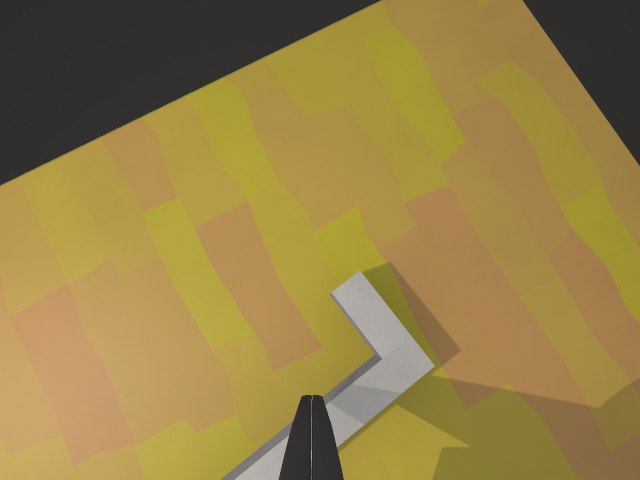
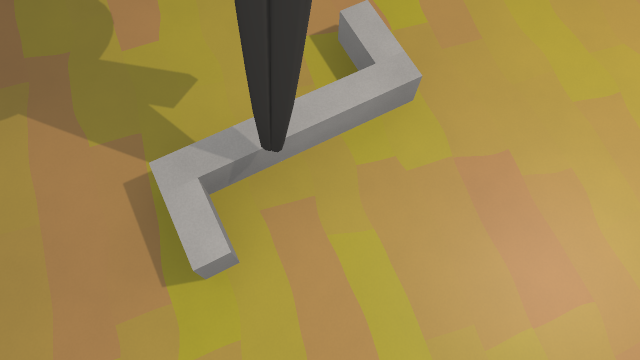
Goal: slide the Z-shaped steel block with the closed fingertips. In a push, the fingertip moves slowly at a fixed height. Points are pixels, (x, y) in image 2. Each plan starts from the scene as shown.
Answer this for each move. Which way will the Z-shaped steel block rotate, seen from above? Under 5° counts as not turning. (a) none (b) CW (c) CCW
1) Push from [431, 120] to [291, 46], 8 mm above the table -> c
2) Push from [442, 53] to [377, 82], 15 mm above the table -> a
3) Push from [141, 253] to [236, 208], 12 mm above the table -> c
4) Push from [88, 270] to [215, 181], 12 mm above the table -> a
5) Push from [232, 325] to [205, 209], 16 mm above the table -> b
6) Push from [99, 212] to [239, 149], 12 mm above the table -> a
